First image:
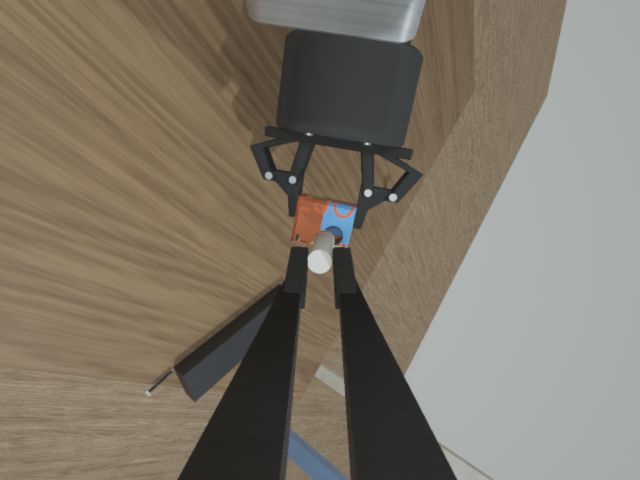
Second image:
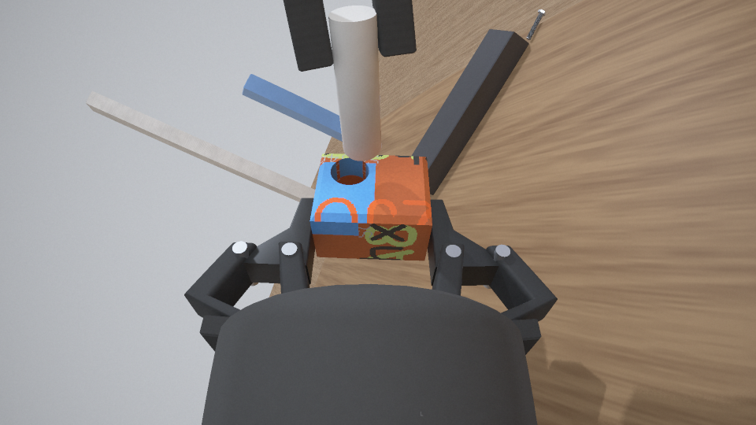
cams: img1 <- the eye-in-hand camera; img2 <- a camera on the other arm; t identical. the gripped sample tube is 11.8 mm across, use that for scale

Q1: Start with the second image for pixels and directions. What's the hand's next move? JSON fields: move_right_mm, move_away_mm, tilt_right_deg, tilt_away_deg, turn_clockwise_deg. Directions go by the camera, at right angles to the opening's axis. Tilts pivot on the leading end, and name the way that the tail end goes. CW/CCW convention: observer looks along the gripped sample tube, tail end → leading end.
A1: {"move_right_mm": -4.2, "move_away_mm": -1.1, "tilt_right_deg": 3, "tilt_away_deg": -1, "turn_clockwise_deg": 0}
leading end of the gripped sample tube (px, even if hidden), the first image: (324, 239)
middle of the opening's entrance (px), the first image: (333, 235)
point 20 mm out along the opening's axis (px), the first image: (330, 242)
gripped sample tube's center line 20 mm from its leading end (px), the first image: (322, 248)
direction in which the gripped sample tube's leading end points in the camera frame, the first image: [0.09, -0.26, 0.96]
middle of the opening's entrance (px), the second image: (349, 170)
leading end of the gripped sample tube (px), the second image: (362, 149)
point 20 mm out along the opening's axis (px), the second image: (347, 121)
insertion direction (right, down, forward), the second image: [-0.02, 0.63, 0.78]
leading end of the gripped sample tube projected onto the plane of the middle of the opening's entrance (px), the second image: (362, 168)
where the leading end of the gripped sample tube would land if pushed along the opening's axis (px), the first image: (326, 236)
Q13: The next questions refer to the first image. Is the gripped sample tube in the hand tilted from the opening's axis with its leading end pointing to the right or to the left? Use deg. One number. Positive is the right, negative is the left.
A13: -3
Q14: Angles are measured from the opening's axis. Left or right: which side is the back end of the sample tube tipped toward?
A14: Right
